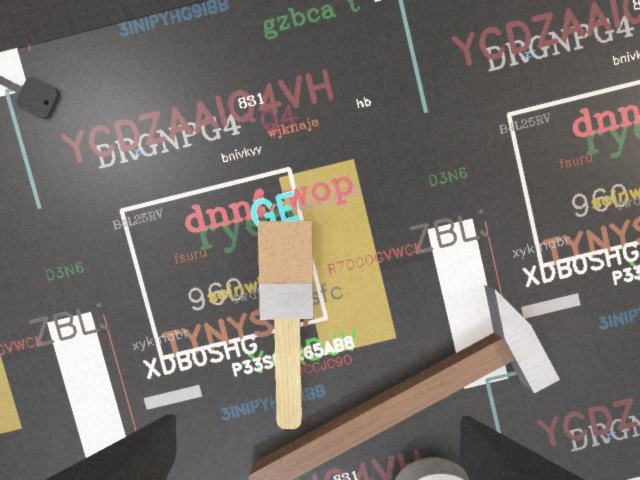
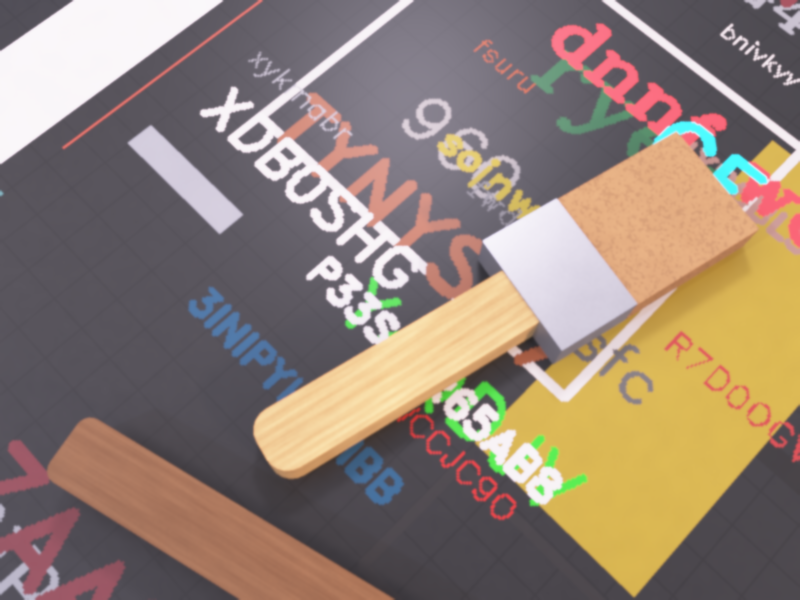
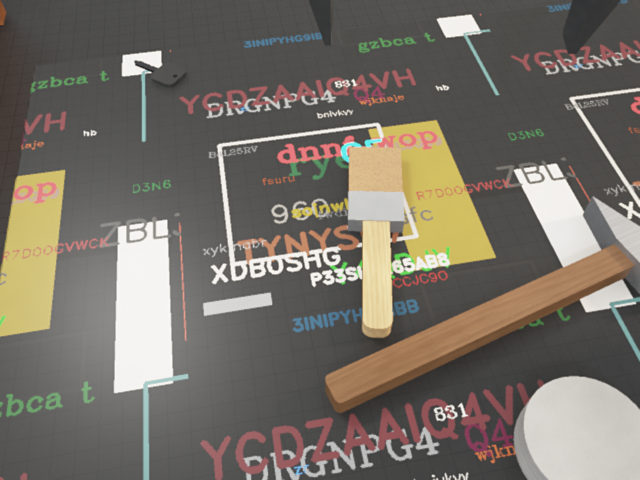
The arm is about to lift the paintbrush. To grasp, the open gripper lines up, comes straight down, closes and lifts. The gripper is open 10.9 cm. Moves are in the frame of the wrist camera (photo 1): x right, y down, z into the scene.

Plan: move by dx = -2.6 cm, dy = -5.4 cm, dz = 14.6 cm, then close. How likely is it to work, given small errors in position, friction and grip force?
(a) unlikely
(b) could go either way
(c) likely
b
